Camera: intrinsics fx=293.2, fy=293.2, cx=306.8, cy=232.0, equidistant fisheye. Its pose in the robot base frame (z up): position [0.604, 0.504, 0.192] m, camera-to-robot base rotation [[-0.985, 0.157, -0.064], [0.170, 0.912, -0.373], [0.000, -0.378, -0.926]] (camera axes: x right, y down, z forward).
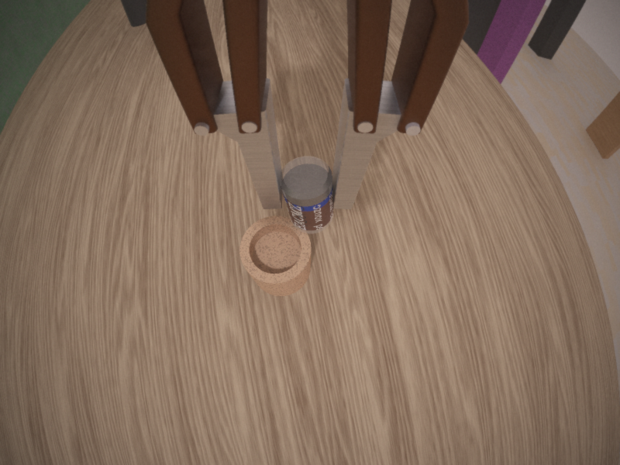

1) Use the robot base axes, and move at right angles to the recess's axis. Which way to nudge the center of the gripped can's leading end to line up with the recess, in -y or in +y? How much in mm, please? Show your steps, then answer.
Move right ≈ -22.4 mm, along [-1.00, 0.05, 0.00]
Move away from the camera ≈ -14.8 mm, along [-0.05, -1.00, 0.00]
y: -22.4 × 0.05 + -14.8 × -1.0 = 13.7 mm
So: +y, 13.7 mm
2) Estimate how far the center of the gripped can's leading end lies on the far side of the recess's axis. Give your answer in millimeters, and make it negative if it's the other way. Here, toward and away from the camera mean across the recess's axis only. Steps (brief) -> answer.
Lower end at (312, 215), recess at (275, 248)
Gap along the axis ≈ 5.2 mm
Pushed straight in, it lands at (311, 219)
Its miss has a component of 24.4 px away from the camera
Scale that way ≈ 1.65 px/mm
Offset = 24.4 / 1.65 = 14.8 mm
So: 14.8
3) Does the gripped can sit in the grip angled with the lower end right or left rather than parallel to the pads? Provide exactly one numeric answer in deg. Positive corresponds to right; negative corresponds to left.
5
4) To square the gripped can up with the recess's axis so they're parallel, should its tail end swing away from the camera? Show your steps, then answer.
Lower end at (312, 215)
30 mm back along its center line: (307, 186)
If it were straight, that would be at (312, 187)
The difference has a component of 2.1 px away from the camera
At about 1.84 px/mm, that's 2.1 / 1.84 = 1.1 mm
Its tail end leans asin(1.1 / 30) = 2° that way, so its lower end points toward the camera
So: no
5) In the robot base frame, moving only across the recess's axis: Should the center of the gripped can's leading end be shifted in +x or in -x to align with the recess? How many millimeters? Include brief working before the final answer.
Move right ≈ -22.4 mm, along [-1.00, 0.05, 0.00]
Move away from the camera ≈ -14.8 mm, along [-0.05, -1.00, 0.00]
x: -22.4 × -1.0 + -14.8 × -0.05 = 23.1 mm
So: +x, 23.1 mm
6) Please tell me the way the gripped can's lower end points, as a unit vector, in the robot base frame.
[-0.08, 0.04, -1.00]
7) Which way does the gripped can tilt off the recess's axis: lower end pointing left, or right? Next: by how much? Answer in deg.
right, 5°
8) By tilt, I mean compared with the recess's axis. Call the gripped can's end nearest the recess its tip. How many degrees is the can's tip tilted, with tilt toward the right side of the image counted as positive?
5°
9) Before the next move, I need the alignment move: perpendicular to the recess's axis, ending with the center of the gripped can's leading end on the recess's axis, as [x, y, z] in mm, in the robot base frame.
[23.1, 13.7, 0.0]
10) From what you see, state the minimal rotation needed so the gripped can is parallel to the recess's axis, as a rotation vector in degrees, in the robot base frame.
[-2, -5, 0]
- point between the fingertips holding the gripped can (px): (307, 193)
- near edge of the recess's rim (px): (277, 273)
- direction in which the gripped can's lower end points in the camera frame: [0.09, 0.40, 0.91]
